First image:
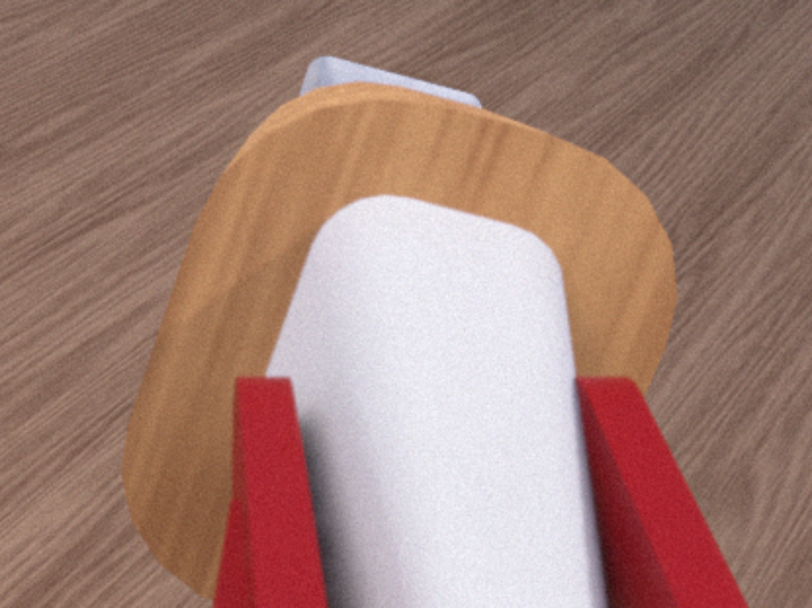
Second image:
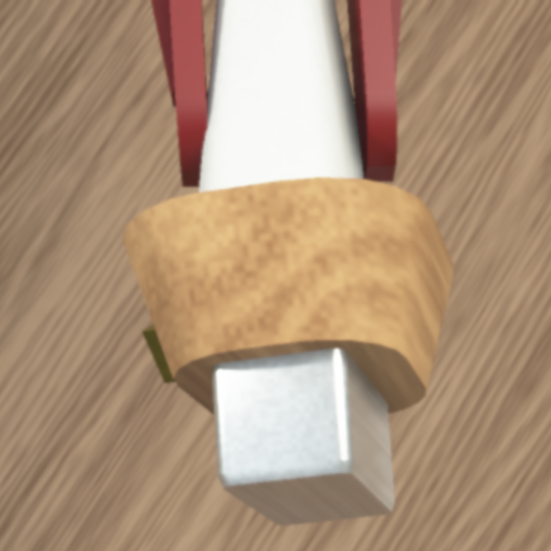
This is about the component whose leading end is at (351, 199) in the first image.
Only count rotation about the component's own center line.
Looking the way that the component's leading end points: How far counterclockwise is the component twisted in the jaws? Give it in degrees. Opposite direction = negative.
-16
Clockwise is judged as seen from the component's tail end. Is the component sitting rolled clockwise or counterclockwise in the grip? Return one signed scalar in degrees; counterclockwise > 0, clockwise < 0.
-16
